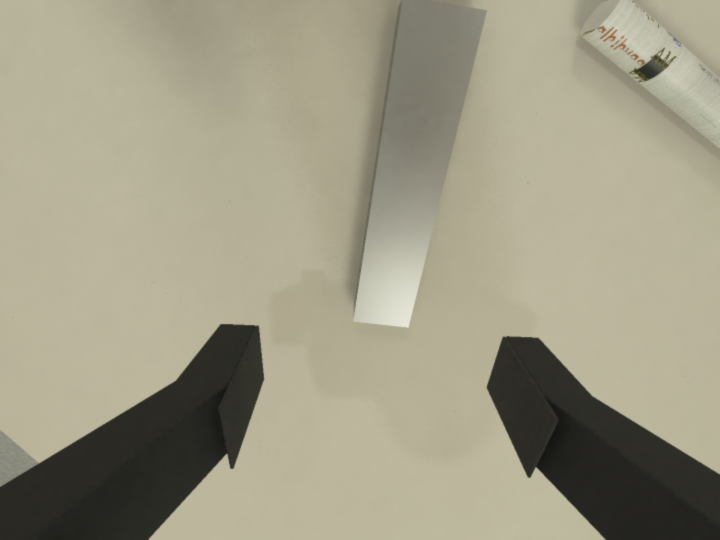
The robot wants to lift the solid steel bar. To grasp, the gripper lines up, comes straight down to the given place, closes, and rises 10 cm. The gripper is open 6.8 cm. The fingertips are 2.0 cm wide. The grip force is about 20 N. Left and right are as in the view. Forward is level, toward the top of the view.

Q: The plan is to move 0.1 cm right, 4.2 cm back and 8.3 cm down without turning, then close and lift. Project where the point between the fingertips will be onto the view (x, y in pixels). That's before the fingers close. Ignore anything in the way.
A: (370, 315)

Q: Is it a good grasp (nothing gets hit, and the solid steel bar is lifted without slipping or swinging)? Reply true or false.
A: false

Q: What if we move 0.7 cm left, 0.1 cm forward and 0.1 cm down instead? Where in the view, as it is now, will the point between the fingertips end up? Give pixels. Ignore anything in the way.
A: (356, 353)

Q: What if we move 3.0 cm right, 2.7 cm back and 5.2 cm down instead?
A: (433, 325)
